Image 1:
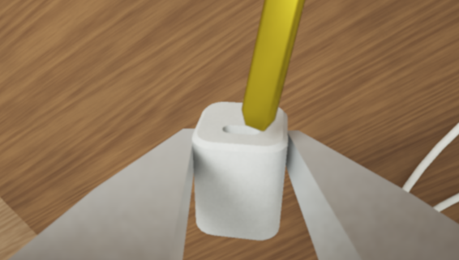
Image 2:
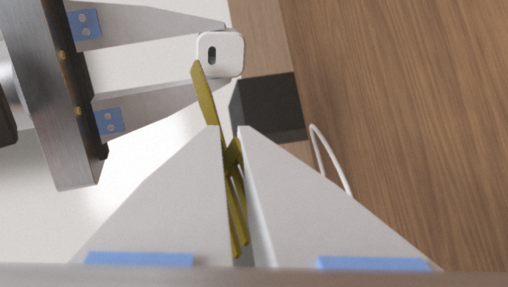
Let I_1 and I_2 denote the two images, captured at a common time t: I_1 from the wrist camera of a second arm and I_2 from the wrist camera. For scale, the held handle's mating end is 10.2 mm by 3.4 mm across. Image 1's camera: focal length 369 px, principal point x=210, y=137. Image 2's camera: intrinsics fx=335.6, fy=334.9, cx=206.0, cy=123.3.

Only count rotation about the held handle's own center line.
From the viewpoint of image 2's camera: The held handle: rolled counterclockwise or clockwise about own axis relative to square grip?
Clockwise
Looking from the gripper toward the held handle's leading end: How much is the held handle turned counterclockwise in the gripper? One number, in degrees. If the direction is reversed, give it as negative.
-25
